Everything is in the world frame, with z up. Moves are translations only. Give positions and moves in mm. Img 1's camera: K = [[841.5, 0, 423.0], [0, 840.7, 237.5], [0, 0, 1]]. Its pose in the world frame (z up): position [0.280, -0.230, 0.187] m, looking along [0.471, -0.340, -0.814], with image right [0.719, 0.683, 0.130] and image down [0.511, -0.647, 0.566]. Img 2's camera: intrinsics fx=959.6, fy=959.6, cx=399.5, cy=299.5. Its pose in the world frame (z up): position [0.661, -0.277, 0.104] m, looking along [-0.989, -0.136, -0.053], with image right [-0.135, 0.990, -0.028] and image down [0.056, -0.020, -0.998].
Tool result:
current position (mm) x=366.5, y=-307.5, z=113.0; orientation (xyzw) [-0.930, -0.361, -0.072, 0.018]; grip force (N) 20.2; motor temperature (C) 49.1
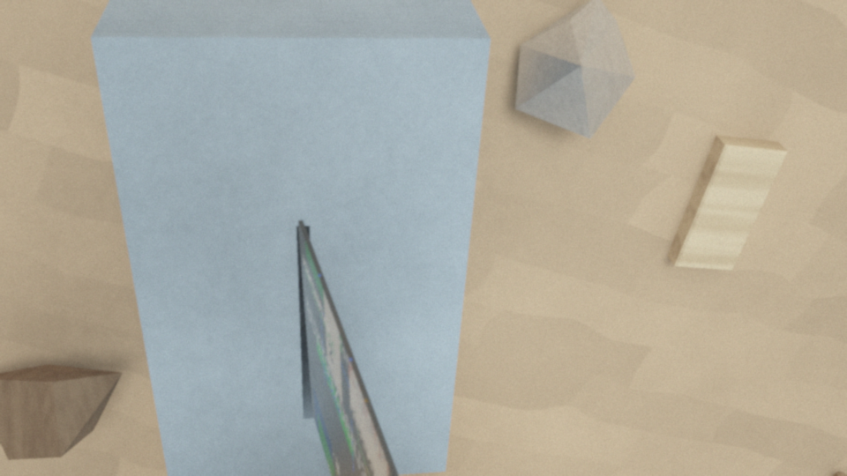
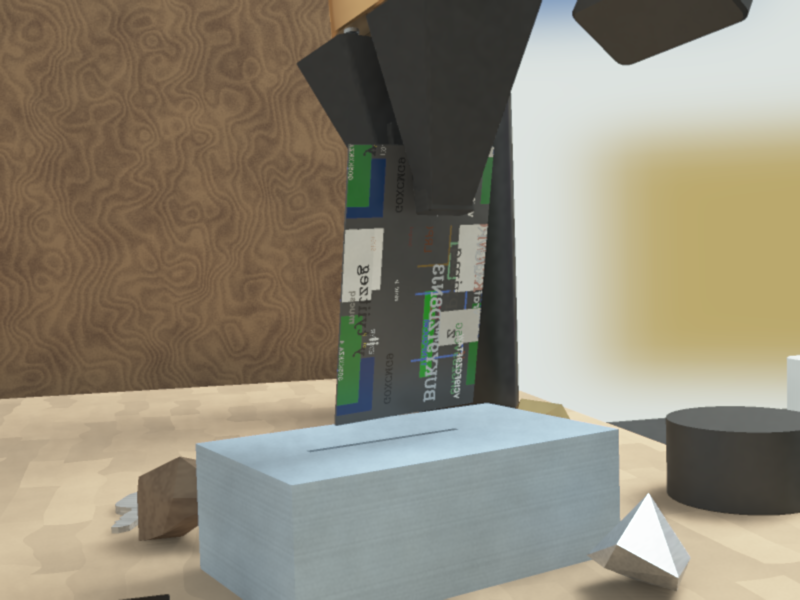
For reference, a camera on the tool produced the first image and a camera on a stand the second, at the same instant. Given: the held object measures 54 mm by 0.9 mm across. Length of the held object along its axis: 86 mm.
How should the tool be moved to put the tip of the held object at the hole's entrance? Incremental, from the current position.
x=4.8, y=-6.3, z=-7.6

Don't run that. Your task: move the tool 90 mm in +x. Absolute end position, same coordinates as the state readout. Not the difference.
x=456.5, y=-307.5, z=113.0
